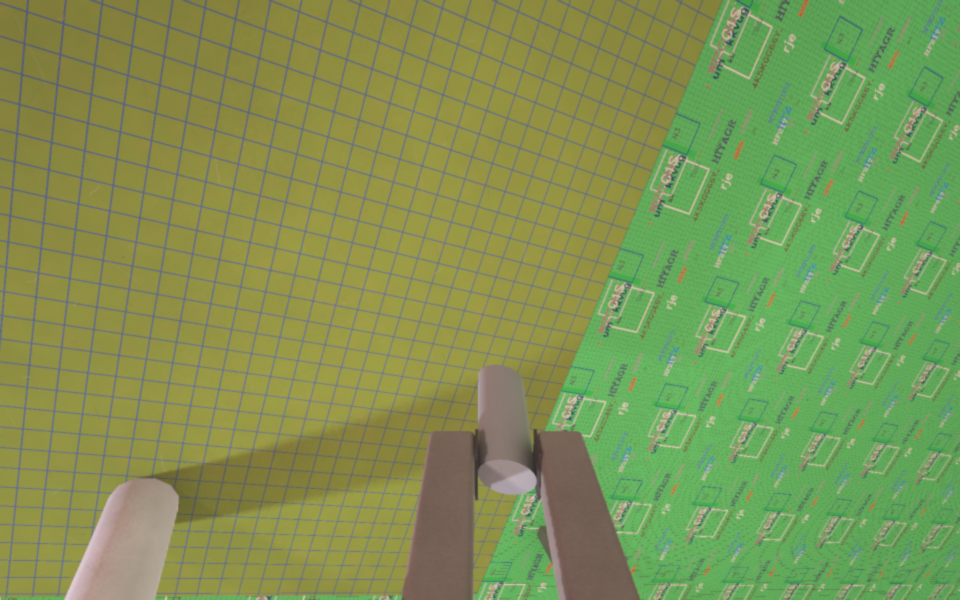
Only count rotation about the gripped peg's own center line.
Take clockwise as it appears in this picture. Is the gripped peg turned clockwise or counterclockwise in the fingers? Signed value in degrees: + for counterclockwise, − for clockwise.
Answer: -20
